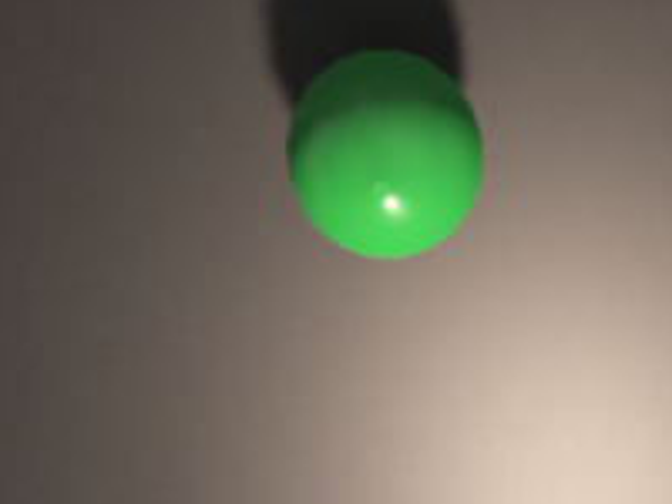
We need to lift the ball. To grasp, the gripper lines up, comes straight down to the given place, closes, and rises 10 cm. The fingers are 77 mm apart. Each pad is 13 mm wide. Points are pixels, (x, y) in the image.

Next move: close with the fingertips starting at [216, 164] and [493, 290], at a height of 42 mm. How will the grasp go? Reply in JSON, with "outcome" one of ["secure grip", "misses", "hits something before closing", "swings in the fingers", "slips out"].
{"outcome": "slips out"}
